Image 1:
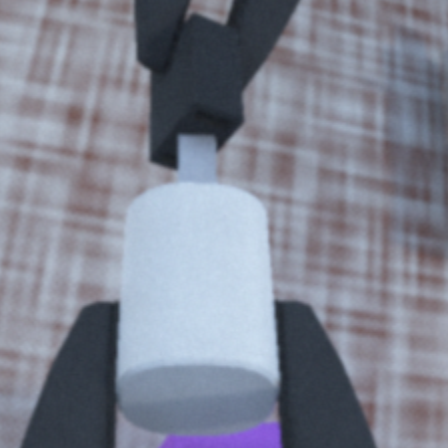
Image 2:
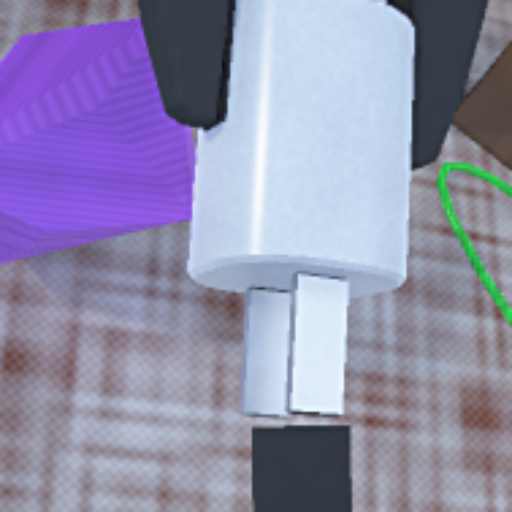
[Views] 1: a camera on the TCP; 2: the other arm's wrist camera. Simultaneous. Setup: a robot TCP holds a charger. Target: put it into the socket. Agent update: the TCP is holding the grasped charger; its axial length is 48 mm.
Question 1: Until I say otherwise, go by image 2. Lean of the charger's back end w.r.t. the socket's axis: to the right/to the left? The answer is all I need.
Right
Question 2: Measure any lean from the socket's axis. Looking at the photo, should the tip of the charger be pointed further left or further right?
It should be pointed further right.
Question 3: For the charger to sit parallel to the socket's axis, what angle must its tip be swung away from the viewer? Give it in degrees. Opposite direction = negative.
-4
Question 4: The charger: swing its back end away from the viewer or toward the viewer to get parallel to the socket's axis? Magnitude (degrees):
Away, 4°
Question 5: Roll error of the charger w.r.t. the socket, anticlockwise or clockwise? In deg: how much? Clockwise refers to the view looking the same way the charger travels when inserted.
Anticlockwise, 27°
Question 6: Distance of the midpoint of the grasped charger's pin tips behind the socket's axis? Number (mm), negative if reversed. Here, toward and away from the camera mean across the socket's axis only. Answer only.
2.8
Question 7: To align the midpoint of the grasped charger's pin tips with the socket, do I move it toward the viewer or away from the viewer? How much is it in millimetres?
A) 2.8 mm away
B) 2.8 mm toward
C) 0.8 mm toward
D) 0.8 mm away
B
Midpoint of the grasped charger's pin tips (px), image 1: (195, 162)
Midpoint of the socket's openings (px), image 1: (195, 141)
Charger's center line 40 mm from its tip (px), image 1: (196, 356)
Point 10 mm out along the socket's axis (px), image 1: (196, 185)
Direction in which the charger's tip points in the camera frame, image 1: [-0.03, -0.76, 0.65]
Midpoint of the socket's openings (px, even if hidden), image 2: (301, 433)
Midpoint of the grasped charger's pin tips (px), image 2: (288, 416)
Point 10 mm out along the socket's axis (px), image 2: (300, 345)
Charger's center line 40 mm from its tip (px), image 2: (306, 85)
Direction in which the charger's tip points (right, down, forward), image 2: [-0.05, 1.00, -0.02]
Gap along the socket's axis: 2.2 mm
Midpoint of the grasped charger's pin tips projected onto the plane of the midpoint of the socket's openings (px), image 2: (288, 436)
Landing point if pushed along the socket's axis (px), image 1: (195, 152)
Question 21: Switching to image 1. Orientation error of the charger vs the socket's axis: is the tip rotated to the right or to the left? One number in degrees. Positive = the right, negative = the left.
1
